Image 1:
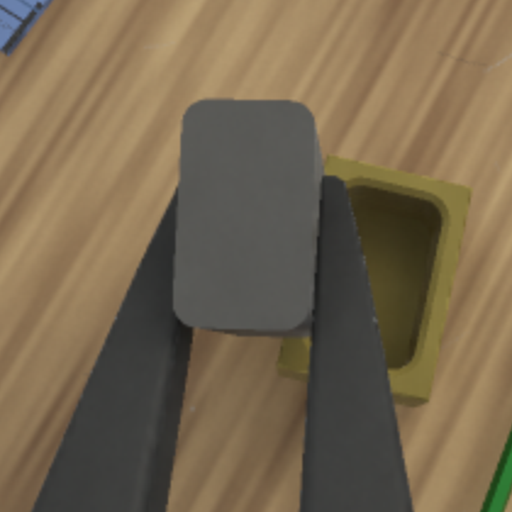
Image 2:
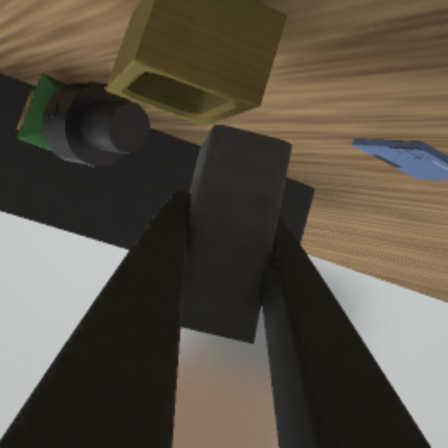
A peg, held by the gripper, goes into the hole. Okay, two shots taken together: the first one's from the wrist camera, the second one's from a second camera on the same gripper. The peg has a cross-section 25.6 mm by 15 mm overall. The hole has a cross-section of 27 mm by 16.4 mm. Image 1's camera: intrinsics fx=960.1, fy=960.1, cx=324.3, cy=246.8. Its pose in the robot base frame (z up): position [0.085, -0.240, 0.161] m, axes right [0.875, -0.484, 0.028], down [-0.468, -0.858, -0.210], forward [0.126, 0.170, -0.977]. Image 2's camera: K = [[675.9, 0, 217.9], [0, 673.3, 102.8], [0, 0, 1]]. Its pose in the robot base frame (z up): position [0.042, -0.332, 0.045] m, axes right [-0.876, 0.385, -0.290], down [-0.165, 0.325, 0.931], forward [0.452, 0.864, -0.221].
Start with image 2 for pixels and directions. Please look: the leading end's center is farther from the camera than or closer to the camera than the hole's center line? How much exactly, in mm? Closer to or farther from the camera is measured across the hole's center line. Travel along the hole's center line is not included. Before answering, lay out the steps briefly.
Leading end at x=242, y=148, hole at x=174, y=98
Gap along the axis ≈ 4.9 mm
Pushed straight in, it lands at x=249, y=125
Its miss has a component of 3.2 px farther from the camera
Scale that way ≈ 1.06 px/mm
Offset = 3.2 / 1.06 = 3.0 mm
=> 3.0 mm farther
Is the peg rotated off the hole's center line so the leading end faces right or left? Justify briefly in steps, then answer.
Leading end at x=242, y=148
30 mm back along its center line: x=208, y=304
If it were straight, that would be at x=197, y=300
The difference has a component of 11.1 px right
At about 5.44 px/mm, that's 11.1 / 5.44 = 2.0 mm
Its rear end leans asin(2.0 / 30) = 4° that way, so its leading end points left
=> Left
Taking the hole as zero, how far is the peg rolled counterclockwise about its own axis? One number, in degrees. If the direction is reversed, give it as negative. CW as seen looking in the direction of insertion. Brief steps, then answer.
Across its leading end, its midline runs from x=205, y=139 to x=279, y=157
Matched to the hole, that would run from x=207, y=137 to x=277, y=159
So it's rolled about 11° counterclockwise
=> 11
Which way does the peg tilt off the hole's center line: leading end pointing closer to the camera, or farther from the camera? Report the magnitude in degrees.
5 deg farther
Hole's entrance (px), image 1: x=377, y=274
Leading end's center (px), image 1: x=273, y=249
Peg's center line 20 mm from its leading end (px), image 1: x=258, y=230
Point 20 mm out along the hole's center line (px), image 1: x=389, y=246
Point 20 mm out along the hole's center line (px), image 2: x=141, y=198
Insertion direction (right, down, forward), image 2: [0.29, -0.93, 0.22]
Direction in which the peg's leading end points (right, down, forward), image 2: [0.22, -0.93, 0.31]
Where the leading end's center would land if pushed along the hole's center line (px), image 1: x=274, y=255
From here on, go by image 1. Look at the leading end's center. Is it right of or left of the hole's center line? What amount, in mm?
15.6 mm left
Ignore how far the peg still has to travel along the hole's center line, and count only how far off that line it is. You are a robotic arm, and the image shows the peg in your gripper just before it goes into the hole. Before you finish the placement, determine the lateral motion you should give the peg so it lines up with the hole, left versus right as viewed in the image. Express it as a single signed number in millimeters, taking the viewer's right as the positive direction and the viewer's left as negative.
+15.6 mm
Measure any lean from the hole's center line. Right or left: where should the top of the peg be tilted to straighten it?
right
